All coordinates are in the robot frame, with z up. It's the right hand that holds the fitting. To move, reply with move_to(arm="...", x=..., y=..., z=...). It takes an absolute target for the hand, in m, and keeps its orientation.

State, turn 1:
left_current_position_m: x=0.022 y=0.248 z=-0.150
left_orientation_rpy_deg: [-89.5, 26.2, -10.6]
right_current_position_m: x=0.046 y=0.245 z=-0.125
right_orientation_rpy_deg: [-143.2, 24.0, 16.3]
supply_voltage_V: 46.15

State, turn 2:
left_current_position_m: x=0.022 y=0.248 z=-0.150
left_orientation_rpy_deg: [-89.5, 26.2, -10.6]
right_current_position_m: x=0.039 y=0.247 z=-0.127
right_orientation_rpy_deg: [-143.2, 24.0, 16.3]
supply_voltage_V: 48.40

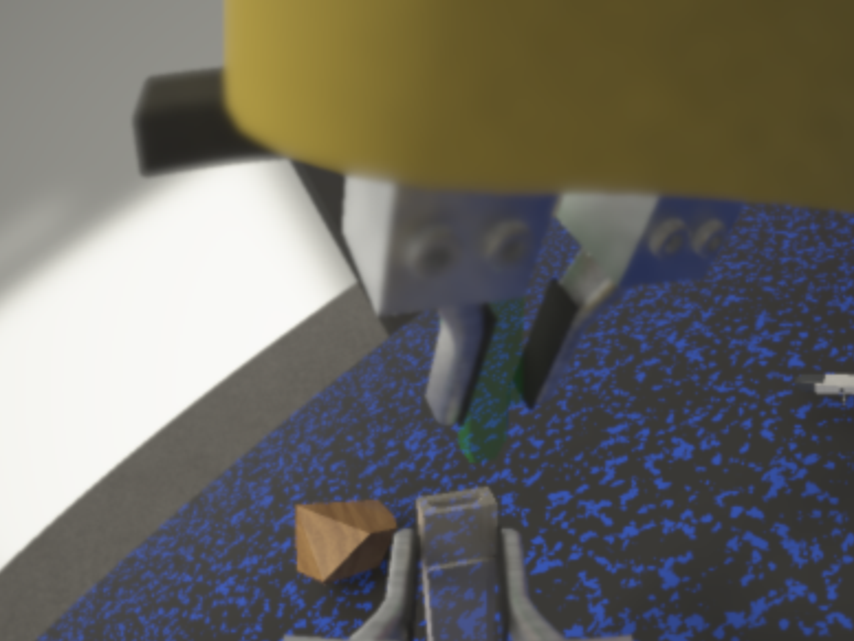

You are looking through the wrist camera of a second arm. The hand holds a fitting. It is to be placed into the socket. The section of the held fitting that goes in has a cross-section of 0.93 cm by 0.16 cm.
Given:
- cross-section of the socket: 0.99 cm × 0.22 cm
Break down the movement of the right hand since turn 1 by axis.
x=-0.007 y=0.002 z=-0.002

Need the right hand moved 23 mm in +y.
move_to(arm="right", x=0.039, y=0.270, z=-0.127)
